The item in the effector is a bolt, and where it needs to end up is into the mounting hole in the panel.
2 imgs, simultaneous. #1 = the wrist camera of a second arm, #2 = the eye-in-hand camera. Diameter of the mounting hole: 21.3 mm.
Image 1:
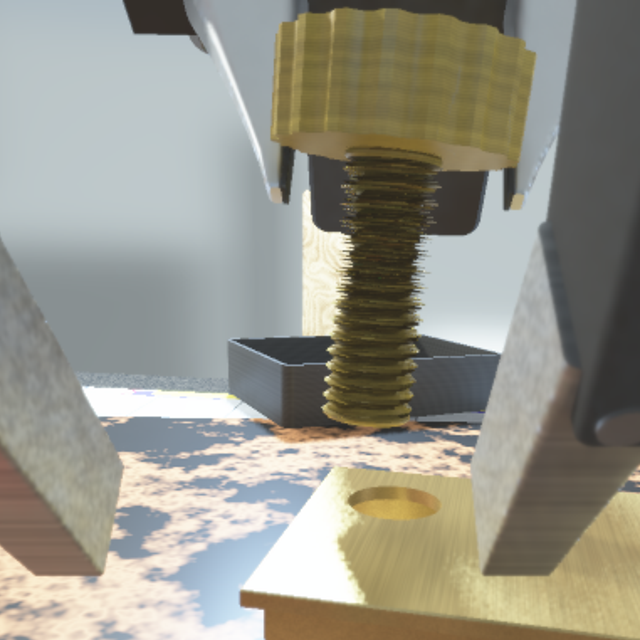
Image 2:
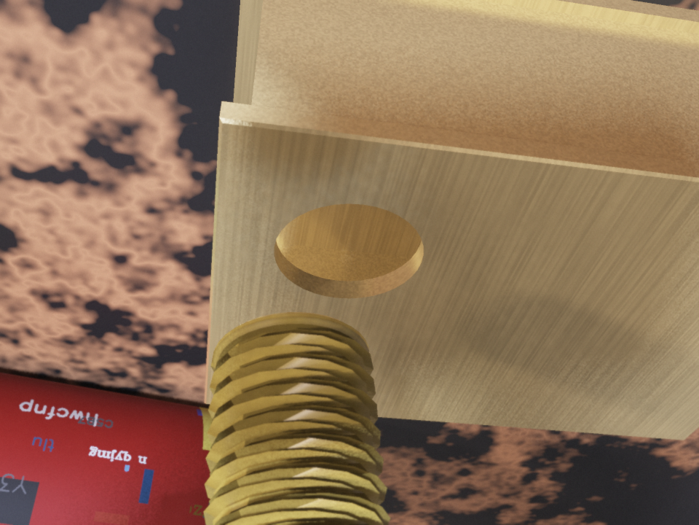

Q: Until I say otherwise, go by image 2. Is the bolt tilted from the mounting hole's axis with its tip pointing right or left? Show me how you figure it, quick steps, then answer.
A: Tip at (291, 354)
20 mm back along its center line: (296, 512)
If it were straight, that would be at (284, 513)
The difference has a component of 12.5 px right
At about 9.27 px/mm, that's 12.5 / 9.27 = 1.3 mm
Its tail end leans asin(1.3 / 20) = 4° that way, so its tip points left
Answer: left
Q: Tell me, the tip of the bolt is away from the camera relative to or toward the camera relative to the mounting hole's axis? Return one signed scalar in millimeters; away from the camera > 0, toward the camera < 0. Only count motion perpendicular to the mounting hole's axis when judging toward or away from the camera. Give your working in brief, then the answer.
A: Image 2: tip at (291, 354), mounting hole at (348, 254)
Image 1: tip at (366, 416), mounting hole at (394, 501)
Let g be the gap along the axis, d the offset away from image 2's camera, and s the offset to the right in image 2
s ≈ -7.3 mm
In image 2 it looks 12.3 mm out along the axis: 0.78 g + 0.63 d + 0.03 s = 12.3
In image 1 it looks 18.5 mm out along the axis: 0.94 g - 0.35 d = 18.5
Solving: g = 18.5 mm, d = -3.1 mm
Answer: -3.1
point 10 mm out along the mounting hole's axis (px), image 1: (396, 459)
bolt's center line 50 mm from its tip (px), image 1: (392, 166)
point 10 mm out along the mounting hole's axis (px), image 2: (349, 312)
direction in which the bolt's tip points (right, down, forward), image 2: [-0.07, -0.78, 0.62]
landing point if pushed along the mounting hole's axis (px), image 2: (297, 239)
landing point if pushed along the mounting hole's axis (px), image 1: (363, 495)
